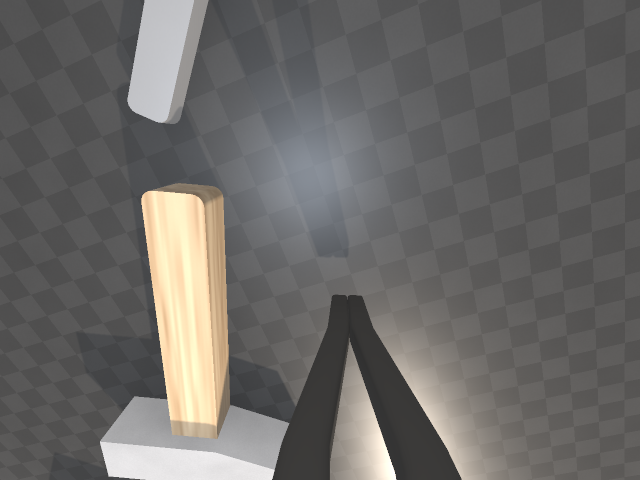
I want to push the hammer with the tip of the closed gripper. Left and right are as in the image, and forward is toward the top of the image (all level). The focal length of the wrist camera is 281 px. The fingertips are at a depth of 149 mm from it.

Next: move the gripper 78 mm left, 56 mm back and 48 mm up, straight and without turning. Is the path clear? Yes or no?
Yes

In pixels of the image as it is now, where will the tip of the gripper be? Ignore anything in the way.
(173, 469)

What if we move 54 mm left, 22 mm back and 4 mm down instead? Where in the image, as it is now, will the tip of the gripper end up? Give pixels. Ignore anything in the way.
(251, 331)

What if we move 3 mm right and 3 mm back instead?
(352, 309)
